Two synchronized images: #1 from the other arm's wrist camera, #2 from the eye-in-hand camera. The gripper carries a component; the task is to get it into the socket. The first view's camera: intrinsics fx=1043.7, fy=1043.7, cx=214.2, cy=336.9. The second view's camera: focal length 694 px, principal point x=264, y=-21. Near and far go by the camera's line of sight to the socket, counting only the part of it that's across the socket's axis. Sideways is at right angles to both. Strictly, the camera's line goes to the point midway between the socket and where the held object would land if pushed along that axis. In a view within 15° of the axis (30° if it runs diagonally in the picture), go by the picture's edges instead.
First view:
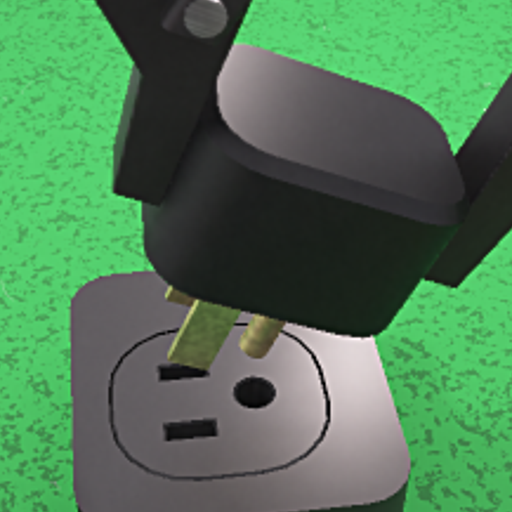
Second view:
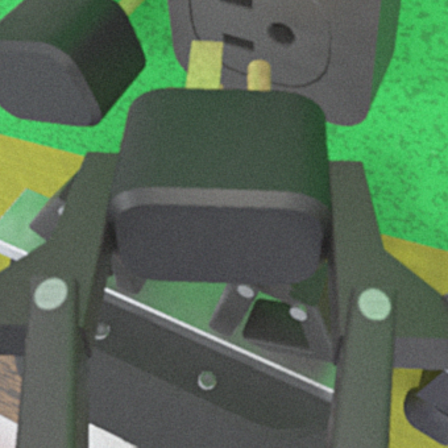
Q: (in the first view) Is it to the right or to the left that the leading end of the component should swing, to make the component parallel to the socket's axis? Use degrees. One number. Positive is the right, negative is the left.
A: +23
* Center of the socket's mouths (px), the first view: x=218, y=396
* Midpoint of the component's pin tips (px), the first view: x=216, y=340
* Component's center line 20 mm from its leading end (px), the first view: x=269, y=246
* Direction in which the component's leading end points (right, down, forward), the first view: [-0.37, 0.66, 0.66]
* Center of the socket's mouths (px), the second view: x=257, y=27
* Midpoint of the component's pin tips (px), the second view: x=232, y=65
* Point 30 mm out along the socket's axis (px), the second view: x=193, y=119
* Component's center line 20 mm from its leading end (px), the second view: x=226, y=140
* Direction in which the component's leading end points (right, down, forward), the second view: [0.02, -0.63, 0.78]
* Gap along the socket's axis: 13.1 mm
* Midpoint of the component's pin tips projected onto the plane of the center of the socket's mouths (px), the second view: x=257, y=28
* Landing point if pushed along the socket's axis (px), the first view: x=218, y=397
